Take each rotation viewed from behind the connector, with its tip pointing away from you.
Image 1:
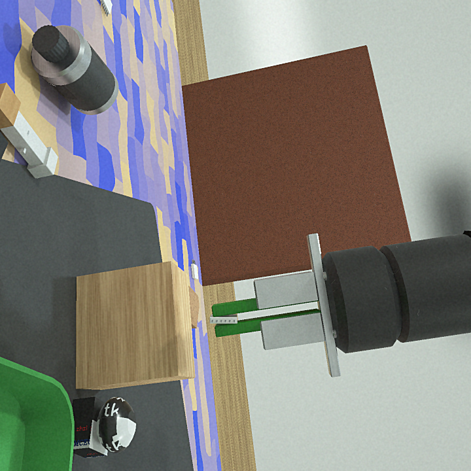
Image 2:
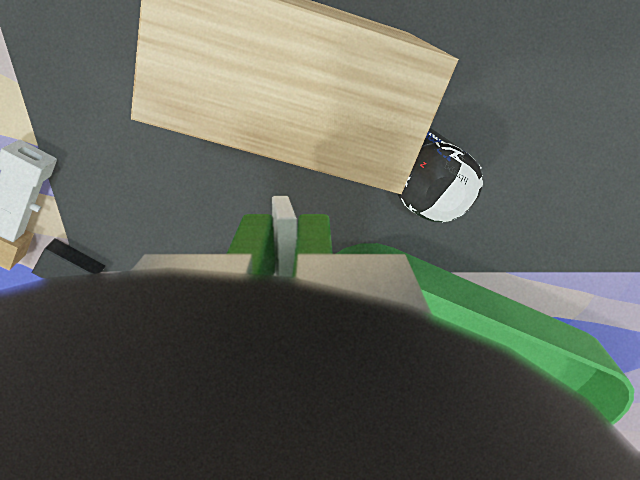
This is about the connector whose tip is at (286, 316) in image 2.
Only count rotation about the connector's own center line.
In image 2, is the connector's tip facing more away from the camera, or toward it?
Away
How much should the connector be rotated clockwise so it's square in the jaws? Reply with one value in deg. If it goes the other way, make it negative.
9
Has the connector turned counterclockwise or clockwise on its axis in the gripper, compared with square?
Counterclockwise
